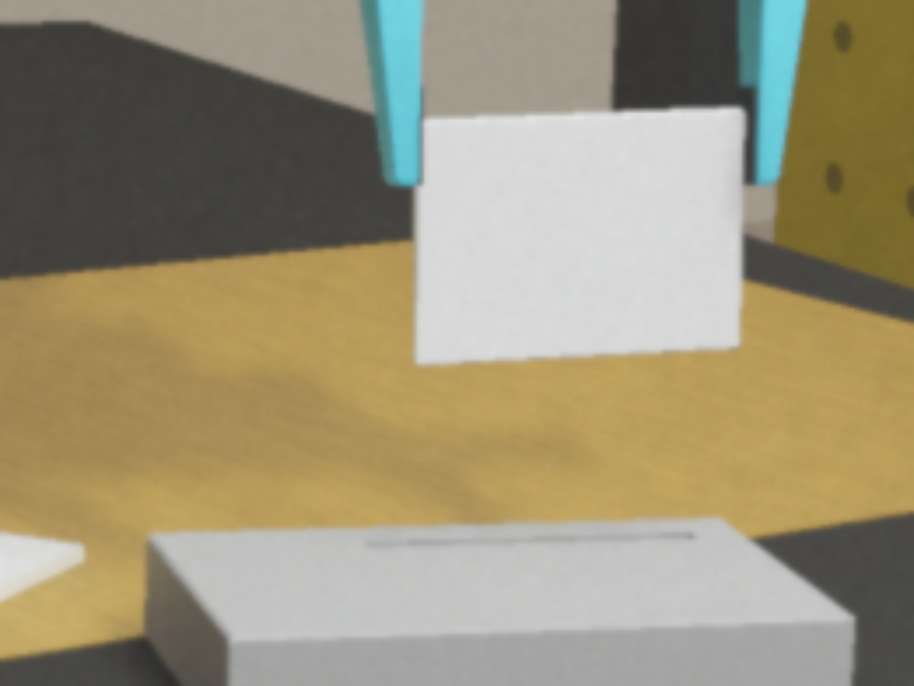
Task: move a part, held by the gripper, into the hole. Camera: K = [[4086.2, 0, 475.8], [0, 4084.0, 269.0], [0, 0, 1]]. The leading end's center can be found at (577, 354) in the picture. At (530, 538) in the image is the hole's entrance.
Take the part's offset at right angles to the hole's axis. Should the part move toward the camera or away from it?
away

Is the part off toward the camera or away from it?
toward

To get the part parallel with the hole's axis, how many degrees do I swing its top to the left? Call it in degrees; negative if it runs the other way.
-2

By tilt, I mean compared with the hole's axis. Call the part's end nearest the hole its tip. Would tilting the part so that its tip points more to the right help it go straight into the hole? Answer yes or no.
no

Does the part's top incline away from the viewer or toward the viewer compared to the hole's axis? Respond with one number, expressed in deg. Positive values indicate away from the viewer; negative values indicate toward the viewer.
-1

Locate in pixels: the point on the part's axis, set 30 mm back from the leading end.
(579, 157)

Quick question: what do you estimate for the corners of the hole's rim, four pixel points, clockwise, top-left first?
(361, 539), (687, 530), (697, 537), (369, 547)

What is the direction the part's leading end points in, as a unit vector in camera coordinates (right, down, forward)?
[-0.01, 0.98, 0.19]

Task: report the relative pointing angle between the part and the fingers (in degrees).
9 deg

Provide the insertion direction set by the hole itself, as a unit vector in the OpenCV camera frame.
[-0.04, 0.98, 0.18]

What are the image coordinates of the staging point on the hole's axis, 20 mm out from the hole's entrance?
(536, 410)

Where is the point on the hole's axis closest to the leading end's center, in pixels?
(540, 344)

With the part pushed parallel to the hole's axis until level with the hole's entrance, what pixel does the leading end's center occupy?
(567, 551)
